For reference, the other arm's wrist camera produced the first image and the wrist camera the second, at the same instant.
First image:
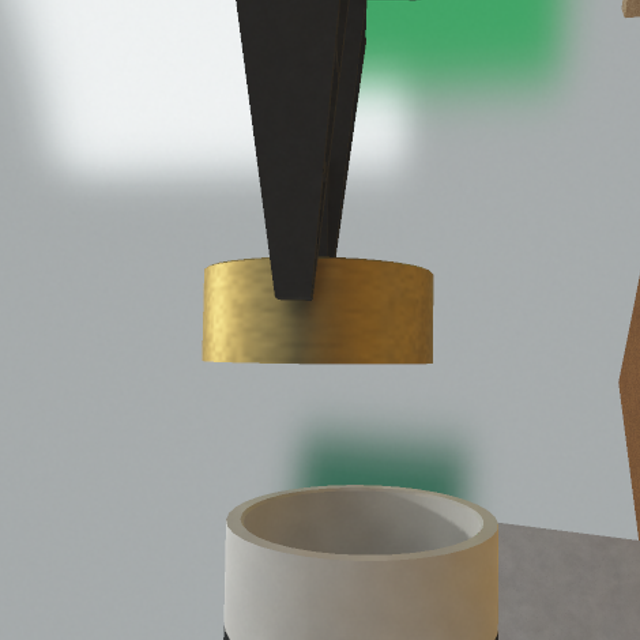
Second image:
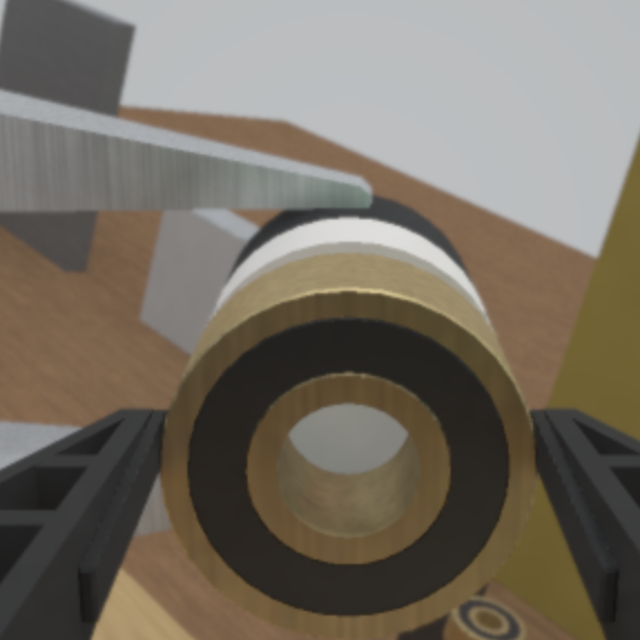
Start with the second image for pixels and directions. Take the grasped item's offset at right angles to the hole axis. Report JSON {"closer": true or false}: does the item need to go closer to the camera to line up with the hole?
{"closer": false}
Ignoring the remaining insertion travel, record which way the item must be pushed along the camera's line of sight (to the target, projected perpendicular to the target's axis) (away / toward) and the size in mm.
Away, 8.2 mm
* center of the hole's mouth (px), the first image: x=361, y=514
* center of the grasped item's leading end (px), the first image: x=318, y=361
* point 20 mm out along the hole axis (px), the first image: x=362, y=403
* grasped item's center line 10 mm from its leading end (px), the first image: x=319, y=307
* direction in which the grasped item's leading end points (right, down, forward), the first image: [-0.01, 1.00, -0.05]
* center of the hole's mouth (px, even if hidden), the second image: x=349, y=396
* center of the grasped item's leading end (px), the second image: x=348, y=415
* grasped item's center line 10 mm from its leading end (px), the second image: x=348, y=448
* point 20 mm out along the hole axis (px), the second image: x=349, y=450
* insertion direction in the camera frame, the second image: [0.00, -0.23, 0.97]
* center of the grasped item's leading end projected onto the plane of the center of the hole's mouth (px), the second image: x=348, y=344
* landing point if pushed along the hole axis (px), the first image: x=316, y=514
